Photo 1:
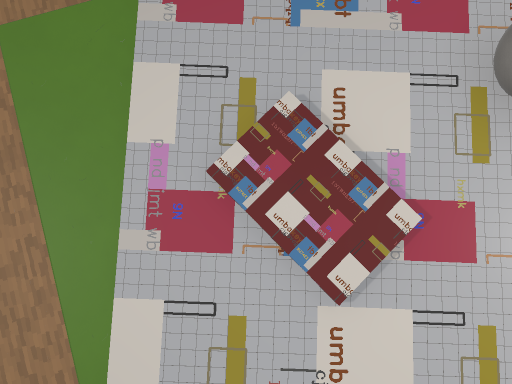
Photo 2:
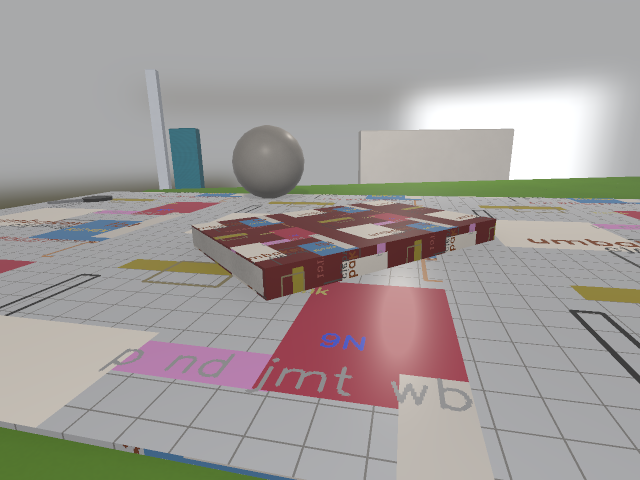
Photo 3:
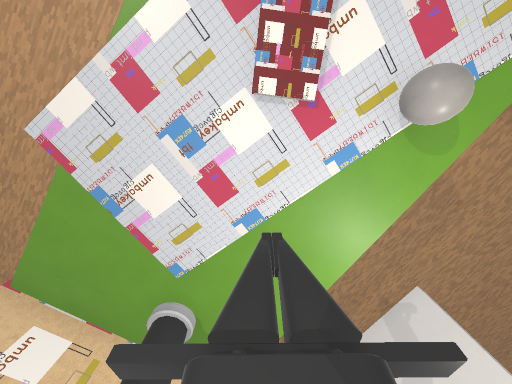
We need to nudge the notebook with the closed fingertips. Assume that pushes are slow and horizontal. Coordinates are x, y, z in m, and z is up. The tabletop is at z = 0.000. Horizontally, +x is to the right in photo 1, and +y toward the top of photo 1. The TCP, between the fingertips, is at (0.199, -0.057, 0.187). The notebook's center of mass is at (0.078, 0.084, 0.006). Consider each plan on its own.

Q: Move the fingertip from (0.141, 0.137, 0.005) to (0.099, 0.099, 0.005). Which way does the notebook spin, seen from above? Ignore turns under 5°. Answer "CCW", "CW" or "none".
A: none

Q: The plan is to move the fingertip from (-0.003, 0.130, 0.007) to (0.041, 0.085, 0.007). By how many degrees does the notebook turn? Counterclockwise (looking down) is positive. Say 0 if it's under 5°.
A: 13

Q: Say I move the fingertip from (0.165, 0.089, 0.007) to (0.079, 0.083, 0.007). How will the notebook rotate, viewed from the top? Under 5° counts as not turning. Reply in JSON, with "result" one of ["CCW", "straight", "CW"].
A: {"result": "CW"}

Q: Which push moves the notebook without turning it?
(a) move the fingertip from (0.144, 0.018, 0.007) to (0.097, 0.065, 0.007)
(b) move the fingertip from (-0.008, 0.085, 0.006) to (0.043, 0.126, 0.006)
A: (a)

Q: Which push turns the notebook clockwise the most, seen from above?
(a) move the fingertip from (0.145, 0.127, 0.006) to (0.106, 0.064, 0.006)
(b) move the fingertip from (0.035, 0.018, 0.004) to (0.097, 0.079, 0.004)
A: (a)

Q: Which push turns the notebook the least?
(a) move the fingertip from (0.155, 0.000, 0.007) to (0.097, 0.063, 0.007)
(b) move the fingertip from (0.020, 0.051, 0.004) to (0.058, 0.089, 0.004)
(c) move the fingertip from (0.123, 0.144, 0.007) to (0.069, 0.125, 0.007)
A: (a)

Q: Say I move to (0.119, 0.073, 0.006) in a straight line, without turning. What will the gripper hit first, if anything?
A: The notebook

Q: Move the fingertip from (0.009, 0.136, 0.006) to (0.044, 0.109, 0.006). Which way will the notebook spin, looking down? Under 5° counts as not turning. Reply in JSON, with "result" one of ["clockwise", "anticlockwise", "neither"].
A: {"result": "neither"}

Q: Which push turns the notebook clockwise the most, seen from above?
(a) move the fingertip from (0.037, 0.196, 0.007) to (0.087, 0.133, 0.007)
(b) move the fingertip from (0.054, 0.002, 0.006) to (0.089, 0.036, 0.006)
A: (a)
